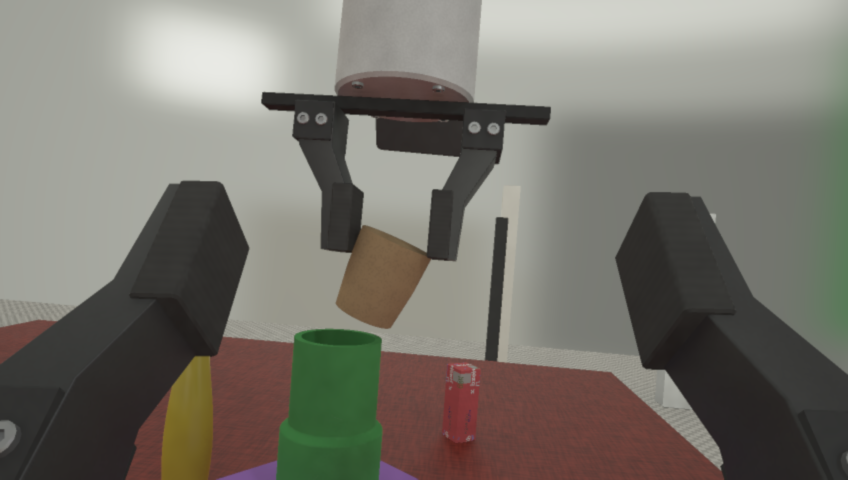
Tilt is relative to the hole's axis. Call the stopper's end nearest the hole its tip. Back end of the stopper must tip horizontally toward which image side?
Left

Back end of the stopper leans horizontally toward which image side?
Right

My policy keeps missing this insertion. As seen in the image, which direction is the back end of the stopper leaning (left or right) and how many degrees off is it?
Right, 20 degrees

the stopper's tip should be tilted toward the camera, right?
yes

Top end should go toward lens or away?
away

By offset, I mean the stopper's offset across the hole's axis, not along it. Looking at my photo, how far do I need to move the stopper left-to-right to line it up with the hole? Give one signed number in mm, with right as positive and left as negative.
-10.5 mm
